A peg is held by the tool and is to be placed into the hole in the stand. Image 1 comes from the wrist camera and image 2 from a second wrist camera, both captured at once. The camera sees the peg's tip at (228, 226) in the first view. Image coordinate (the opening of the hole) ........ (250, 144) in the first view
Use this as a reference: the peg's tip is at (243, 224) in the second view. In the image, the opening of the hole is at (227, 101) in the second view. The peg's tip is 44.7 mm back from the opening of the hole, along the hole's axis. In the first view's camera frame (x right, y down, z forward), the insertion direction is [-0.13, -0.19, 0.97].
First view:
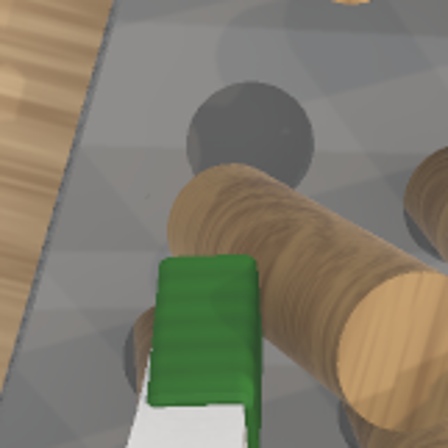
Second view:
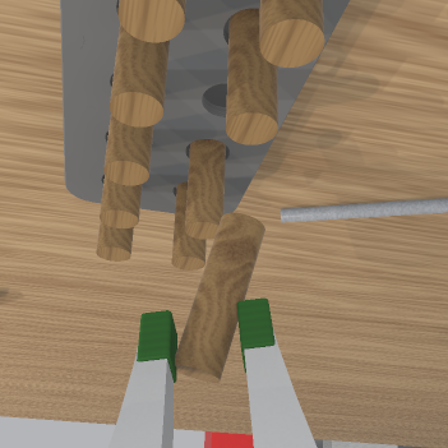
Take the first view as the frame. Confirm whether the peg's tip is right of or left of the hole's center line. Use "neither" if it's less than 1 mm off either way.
left

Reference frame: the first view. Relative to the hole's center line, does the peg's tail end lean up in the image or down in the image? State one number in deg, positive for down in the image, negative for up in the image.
1

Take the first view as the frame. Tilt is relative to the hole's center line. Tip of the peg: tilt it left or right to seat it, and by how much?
Right by 15°

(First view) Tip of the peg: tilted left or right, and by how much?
Left by 15°
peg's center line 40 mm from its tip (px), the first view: (386, 333)
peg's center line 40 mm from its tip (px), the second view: (202, 354)
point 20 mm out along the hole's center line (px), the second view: (225, 153)
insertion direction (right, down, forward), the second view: [0.05, -0.92, 0.38]
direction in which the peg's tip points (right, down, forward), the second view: [0.30, -0.89, 0.35]
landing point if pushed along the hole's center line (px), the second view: (245, 100)
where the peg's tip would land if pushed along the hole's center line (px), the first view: (204, 147)

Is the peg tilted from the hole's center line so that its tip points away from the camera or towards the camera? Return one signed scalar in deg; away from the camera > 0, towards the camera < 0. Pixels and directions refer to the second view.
0
